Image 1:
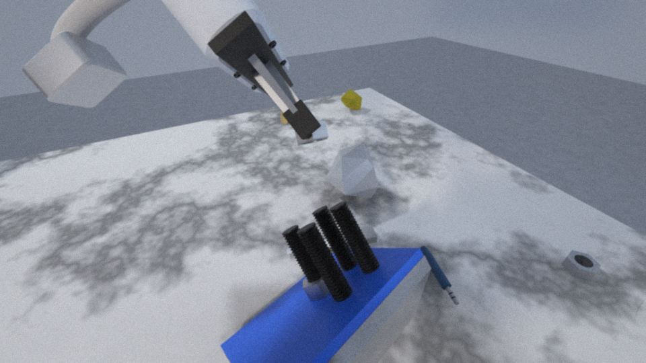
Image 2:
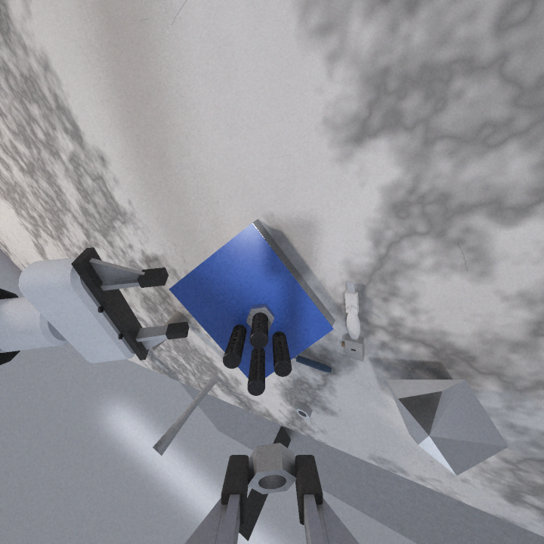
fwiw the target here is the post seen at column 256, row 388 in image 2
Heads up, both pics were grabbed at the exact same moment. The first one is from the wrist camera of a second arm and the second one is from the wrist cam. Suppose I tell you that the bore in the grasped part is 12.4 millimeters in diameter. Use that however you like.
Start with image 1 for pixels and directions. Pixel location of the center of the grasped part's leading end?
(312, 141)

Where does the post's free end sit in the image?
(337, 205)

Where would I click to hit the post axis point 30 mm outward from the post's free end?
(313, 161)

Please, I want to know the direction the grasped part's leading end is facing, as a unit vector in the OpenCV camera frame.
[0.22, 0.97, 0.06]

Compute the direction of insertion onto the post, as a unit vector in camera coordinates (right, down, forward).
[0.47, 0.88, 0.08]

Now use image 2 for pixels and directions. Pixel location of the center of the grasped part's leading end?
(271, 455)

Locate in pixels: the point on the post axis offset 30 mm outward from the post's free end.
(253, 427)

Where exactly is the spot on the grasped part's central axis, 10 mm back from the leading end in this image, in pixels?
(272, 481)

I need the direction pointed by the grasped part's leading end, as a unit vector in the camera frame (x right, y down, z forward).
[-0.06, -0.42, 0.90]

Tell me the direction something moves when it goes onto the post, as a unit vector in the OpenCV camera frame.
[-0.03, -0.17, 0.99]

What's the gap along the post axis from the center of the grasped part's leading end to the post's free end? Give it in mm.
41.2 mm

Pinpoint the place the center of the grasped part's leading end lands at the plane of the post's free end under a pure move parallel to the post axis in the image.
(269, 394)

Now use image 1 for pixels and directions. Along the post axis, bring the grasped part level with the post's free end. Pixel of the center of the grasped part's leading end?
(343, 199)

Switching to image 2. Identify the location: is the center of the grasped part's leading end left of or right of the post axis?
right

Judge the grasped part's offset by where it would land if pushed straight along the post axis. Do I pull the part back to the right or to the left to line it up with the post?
left

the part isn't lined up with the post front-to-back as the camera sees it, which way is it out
back, away from the camera

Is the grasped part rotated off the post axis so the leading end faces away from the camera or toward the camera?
toward
